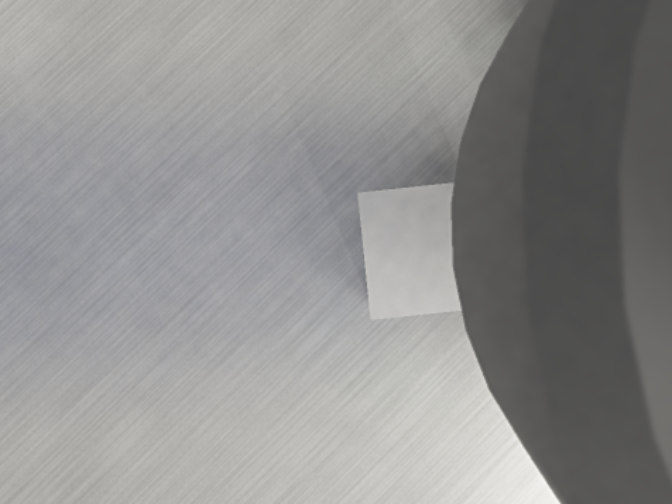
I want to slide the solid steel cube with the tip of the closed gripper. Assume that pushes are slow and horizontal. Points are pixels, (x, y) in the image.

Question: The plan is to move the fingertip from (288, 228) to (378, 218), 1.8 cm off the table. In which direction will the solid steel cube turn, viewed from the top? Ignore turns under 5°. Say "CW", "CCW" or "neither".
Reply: CW
